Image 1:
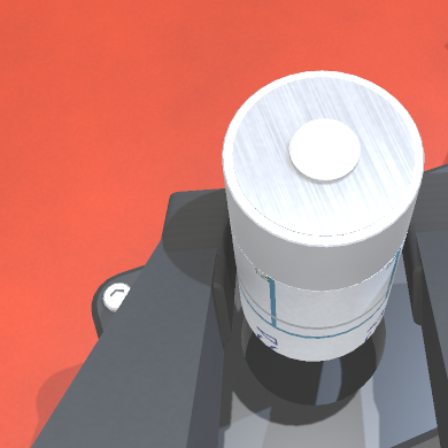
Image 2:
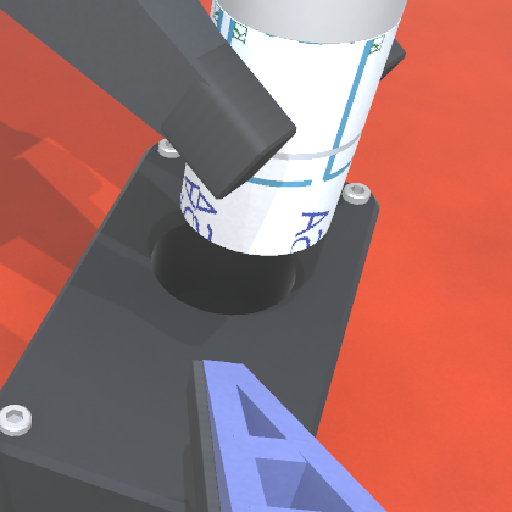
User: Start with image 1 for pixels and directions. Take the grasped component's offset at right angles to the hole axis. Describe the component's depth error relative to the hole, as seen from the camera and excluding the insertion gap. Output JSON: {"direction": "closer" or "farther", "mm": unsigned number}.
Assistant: {"direction": "farther", "mm": 3}
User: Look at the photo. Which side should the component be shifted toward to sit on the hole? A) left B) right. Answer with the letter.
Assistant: B
